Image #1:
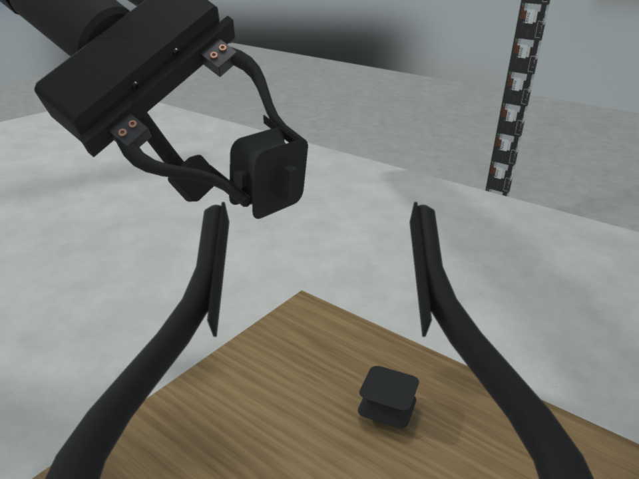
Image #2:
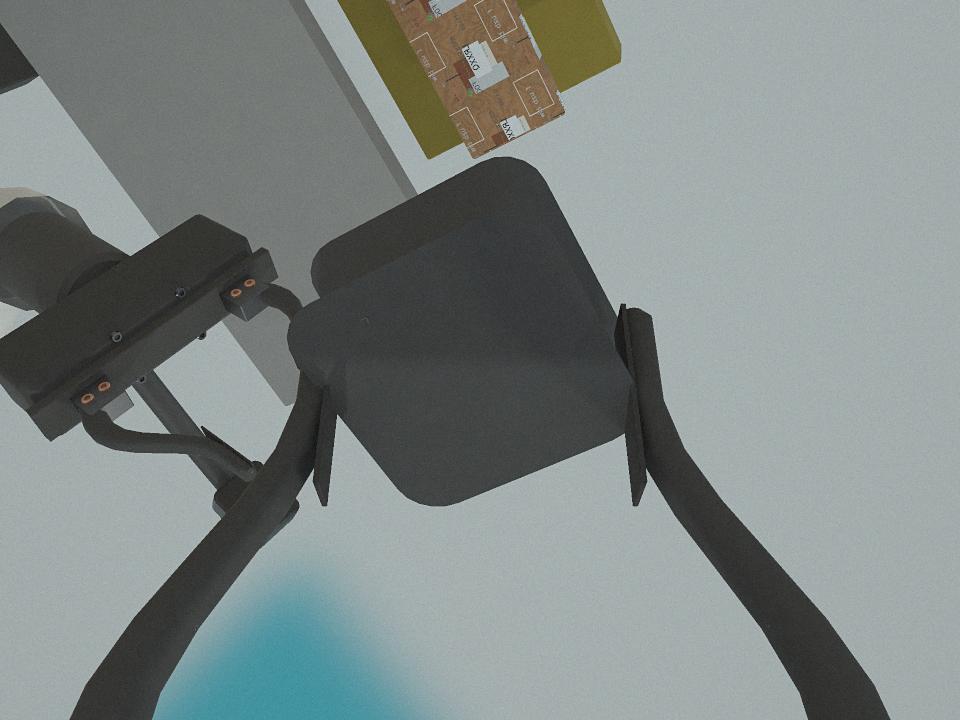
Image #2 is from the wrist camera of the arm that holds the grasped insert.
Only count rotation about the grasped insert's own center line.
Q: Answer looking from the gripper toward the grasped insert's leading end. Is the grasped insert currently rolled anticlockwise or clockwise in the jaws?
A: anticlockwise
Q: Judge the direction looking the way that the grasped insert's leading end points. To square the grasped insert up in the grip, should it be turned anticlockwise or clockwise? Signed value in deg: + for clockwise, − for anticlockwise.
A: 29
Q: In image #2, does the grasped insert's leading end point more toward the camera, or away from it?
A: away
